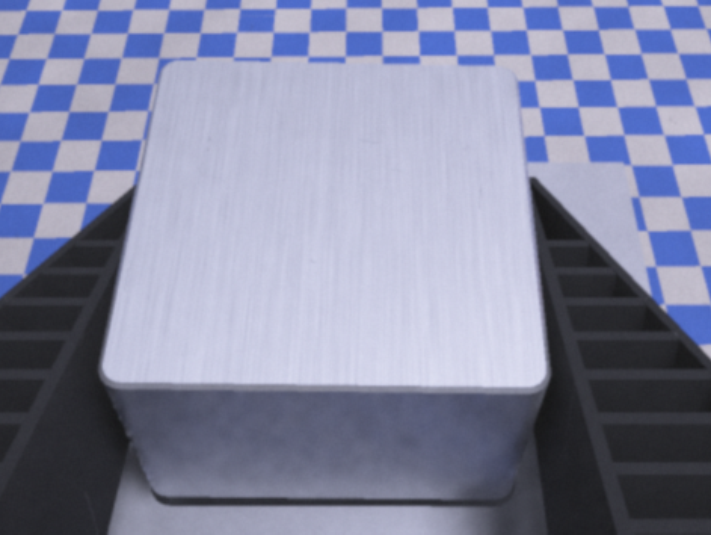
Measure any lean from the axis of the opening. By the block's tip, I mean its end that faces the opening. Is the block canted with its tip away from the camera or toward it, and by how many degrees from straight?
Tip away from the camera, 3°

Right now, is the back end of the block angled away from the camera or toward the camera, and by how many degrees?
Toward the camera, 3 degrees

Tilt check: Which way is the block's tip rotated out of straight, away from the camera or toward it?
The tip is rotated 3° away from the camera.
